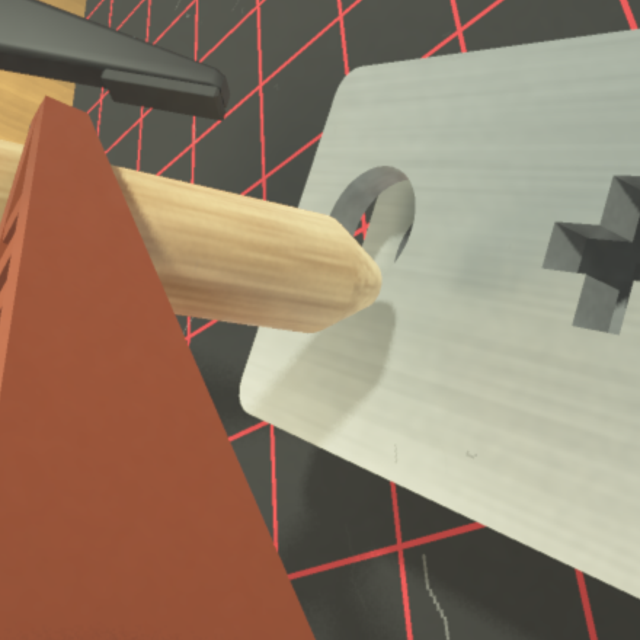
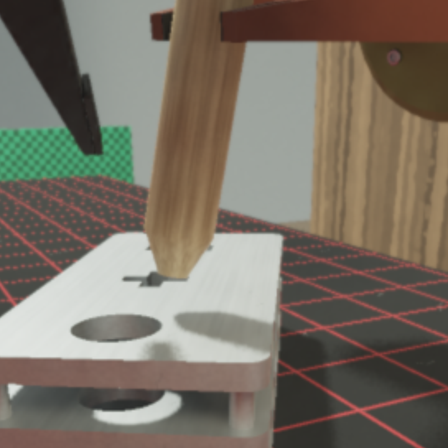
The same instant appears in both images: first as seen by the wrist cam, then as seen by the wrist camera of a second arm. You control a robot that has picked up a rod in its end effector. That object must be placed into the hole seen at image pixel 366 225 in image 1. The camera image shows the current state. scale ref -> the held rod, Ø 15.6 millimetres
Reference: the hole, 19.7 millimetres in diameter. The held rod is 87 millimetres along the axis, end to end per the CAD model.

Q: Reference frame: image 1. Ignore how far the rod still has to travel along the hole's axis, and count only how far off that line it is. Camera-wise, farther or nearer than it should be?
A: Nearer
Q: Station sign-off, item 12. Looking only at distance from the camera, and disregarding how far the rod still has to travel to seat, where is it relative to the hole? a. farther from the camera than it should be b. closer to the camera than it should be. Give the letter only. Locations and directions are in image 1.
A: b
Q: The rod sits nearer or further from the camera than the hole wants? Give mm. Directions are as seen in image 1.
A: Nearer, 14.8 mm.
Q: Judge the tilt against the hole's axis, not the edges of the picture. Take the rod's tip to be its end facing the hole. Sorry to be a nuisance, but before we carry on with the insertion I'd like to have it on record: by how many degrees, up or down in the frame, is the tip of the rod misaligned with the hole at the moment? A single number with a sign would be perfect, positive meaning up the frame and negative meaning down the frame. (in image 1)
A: +9°
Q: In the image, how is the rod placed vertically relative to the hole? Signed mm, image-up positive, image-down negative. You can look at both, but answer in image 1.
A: -7.7 mm
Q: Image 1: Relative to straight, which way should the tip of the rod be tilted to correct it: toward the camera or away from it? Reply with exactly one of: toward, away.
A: toward
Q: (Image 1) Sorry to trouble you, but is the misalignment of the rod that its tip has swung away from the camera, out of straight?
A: Yes
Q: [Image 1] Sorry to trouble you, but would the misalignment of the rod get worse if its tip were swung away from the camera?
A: Yes
